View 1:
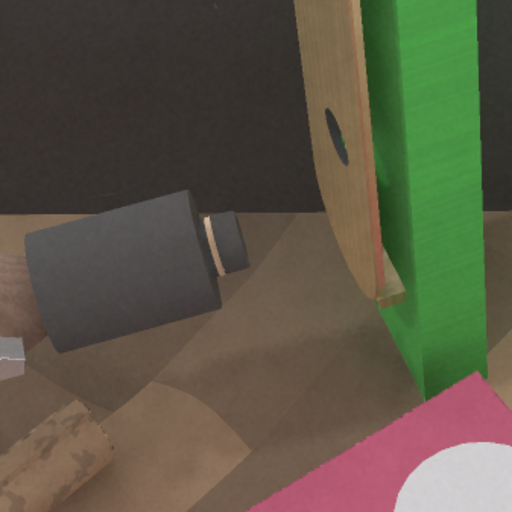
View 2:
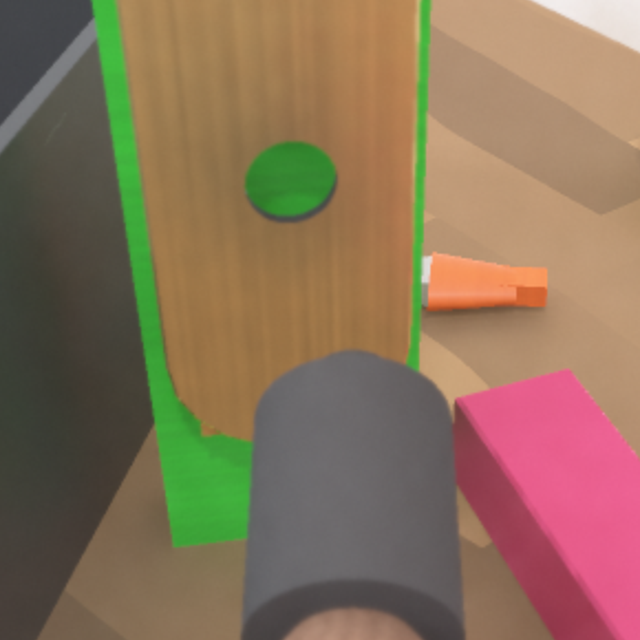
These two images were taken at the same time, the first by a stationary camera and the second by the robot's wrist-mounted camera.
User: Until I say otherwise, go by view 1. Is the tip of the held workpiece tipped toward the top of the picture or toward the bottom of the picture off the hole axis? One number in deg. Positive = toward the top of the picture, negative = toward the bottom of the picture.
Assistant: -4
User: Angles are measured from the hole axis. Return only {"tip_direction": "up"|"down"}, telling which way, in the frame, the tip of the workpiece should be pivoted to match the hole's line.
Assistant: {"tip_direction": "up"}
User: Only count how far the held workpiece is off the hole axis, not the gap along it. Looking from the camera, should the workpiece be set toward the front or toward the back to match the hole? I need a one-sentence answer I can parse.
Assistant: It should be set toward the front.
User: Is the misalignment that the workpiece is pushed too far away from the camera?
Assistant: Yes
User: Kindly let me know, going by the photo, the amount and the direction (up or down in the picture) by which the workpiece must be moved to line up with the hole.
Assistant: Up, 11.1 mm
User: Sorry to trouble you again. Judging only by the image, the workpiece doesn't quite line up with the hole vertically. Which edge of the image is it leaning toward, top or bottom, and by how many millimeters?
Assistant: Bottom, 11.1 mm
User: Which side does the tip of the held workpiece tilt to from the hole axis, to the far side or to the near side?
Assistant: near side
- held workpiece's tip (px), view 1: (242, 238)
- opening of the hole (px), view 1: (336, 137)
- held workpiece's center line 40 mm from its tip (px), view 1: (10, 302)
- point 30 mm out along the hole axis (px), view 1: (166, 195)
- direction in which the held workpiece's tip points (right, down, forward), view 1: [0.96, -0.27, 0.11]
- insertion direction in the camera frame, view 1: [0.90, -0.32, 0.29]
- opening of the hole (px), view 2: (291, 183)
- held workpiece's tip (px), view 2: (353, 381)
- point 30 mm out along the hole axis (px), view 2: (331, 347)
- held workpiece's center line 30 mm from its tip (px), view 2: (353, 607)
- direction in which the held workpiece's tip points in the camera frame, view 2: [0.00, -0.78, 0.63]
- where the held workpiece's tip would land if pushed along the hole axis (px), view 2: (326, 277)
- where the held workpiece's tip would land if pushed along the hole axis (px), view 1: (350, 201)
